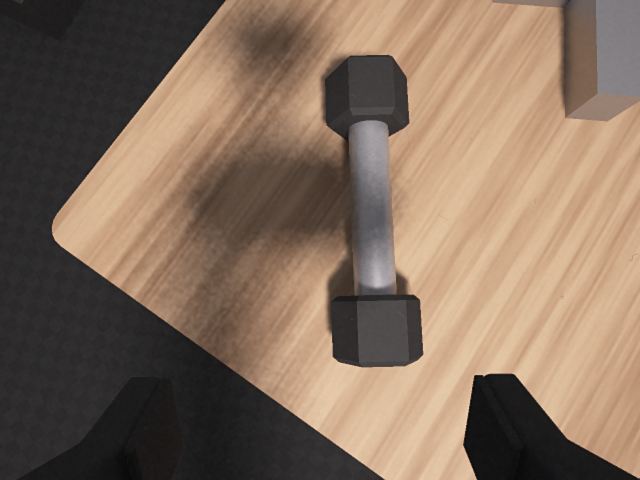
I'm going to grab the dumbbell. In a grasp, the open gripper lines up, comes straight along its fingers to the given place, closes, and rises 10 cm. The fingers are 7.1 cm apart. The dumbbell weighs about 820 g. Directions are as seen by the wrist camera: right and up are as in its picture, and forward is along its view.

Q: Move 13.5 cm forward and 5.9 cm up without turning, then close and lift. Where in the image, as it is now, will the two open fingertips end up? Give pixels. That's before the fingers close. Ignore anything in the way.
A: (260, 211) and (382, 210)

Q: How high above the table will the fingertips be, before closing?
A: 2.5 cm

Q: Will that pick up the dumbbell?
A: No

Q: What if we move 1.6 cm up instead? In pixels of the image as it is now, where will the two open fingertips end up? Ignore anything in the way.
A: (177, 345) and (467, 343)

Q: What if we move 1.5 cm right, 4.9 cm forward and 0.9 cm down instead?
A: (265, 380) and (459, 378)
